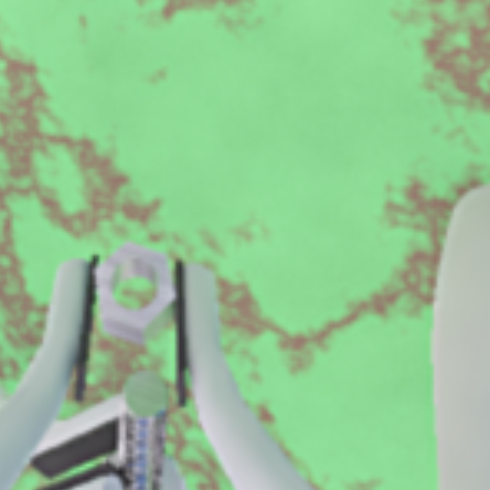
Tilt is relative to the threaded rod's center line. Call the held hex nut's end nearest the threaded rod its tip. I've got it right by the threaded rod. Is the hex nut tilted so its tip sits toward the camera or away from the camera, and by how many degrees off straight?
Tip away from the camera, 9°

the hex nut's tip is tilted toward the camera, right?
no

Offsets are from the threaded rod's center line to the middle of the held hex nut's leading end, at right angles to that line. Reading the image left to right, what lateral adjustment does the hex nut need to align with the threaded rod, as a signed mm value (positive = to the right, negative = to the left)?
+1.8 mm

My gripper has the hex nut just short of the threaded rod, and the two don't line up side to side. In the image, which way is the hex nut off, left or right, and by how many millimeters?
Left, 1.8 mm

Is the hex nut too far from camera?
Yes

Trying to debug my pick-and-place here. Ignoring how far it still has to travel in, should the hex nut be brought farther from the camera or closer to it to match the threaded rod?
Closer

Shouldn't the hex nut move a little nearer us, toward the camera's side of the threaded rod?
Yes
